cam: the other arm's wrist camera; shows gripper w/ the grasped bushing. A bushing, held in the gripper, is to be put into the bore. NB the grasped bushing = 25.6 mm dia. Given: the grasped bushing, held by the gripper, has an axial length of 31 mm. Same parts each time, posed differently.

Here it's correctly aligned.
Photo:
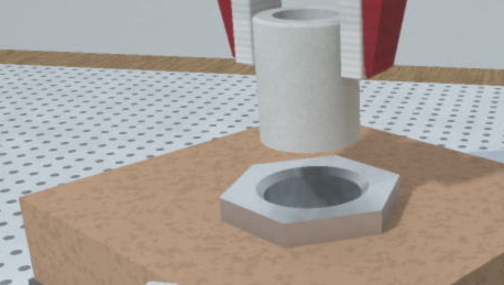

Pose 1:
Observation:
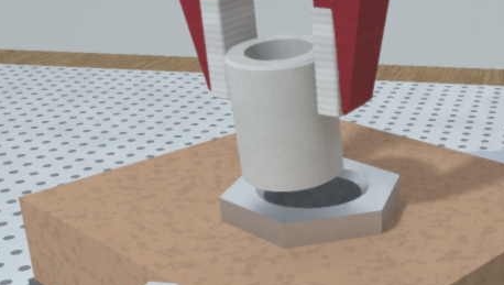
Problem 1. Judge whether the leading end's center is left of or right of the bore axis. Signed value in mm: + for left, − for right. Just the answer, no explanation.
5

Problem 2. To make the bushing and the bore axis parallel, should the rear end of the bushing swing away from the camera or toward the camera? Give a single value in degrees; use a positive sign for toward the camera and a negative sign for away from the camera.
-5
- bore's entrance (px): (312, 185)
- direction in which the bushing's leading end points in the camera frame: [0.06, 0.88, 0.47]
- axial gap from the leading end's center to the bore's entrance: 7 mm

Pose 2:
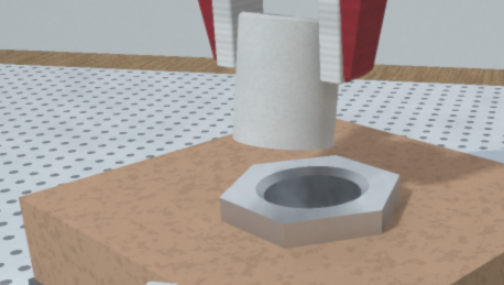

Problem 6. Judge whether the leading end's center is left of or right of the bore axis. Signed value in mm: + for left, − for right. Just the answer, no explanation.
7

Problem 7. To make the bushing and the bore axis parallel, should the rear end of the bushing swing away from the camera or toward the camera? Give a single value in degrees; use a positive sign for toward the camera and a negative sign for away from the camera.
9
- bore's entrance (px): (312, 185)
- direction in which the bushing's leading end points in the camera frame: [-0.09, 0.97, 0.22]
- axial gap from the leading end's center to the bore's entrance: 13 mm

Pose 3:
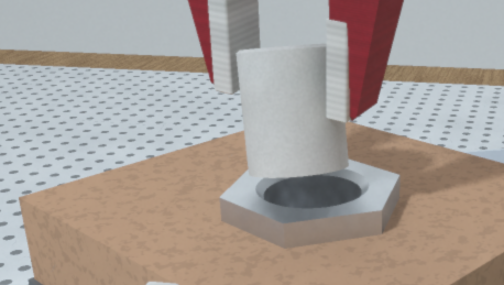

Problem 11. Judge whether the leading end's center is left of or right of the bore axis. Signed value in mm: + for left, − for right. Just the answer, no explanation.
3

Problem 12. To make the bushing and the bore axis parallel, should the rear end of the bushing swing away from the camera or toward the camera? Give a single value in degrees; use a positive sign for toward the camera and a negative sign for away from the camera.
13
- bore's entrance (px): (312, 185)
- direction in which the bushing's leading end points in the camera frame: [0.08, 0.98, 0.18]
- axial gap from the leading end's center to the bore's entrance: 6 mm
